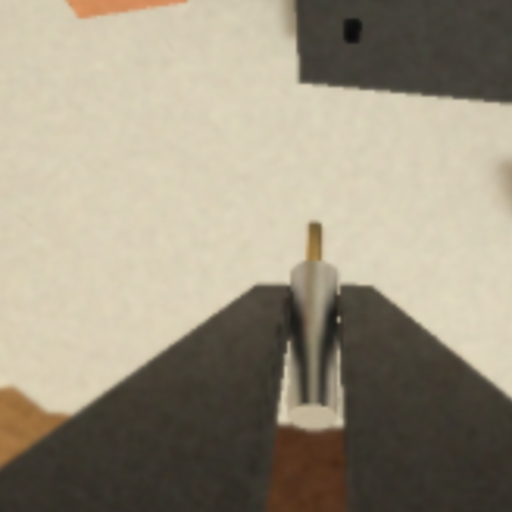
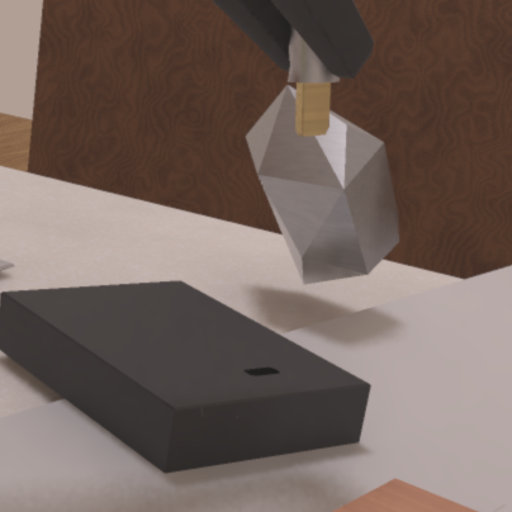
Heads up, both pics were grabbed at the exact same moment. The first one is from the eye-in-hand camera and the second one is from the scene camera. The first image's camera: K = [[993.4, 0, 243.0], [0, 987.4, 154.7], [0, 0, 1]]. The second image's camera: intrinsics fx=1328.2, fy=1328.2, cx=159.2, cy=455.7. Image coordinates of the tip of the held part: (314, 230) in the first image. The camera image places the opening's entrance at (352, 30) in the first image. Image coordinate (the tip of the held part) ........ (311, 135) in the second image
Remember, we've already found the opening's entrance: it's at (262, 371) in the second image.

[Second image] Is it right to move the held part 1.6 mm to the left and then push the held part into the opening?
Not yet. Swing the held part's back end 8° to the right and 3° toward the viewer, pivoting on its leading end. Then make that move, and slide it straight in.
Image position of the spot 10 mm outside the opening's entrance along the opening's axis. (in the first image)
(345, 70)
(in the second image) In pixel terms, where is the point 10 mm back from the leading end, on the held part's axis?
(314, 74)
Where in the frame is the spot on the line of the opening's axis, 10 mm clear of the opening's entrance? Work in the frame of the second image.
(270, 320)
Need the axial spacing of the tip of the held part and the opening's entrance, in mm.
44.0 mm
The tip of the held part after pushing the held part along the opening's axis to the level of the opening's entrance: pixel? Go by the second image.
(270, 372)
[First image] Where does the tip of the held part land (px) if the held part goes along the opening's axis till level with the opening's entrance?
(347, 35)
